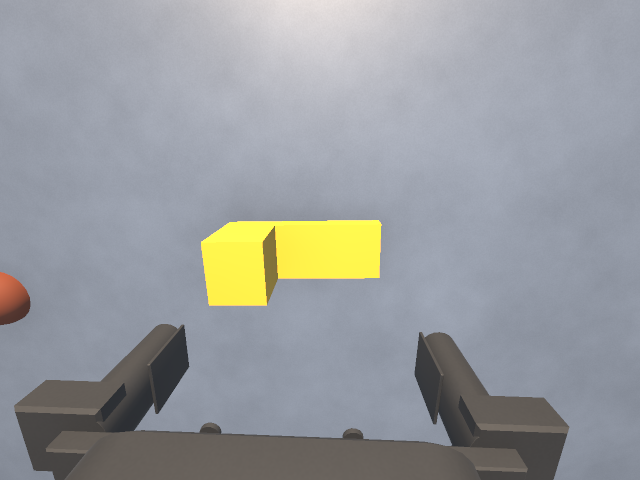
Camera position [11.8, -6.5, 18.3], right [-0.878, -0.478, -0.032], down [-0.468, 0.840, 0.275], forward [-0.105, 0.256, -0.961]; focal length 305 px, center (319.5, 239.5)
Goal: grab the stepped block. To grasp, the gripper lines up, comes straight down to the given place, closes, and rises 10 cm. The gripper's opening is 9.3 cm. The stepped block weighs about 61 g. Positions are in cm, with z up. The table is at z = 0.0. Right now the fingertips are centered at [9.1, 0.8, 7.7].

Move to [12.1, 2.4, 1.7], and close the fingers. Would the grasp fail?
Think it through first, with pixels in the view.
Open fingertips: [176, 283] and [331, 287]
Their height above the table: 1.7 cm
Way in: clear.
The fingers overlap it by 2.8 cm from their tips.
Width at the pads: 2.9 cm
Once gripped, the pads press on it head-on.
Weight: about 61 g
Center of mass: [275, 255], 2.1 cm horizontally from the middle of where it's gripped
The pads can hold that.
Answer: No.

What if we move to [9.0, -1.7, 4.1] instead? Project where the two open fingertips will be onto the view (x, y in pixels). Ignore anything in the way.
[239, 266] and [425, 271]

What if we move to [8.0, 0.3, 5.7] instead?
[230, 322] and [429, 328]

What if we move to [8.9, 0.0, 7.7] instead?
[198, 333] and [431, 340]

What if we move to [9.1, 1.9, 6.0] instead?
[194, 342] and [392, 348]

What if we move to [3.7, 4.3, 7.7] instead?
[266, 455] and [473, 464]

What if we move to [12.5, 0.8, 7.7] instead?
[106, 308] and [341, 315]

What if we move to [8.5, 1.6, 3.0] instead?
[228, 310] and [394, 315]

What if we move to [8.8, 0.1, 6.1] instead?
[213, 316] and [419, 322]
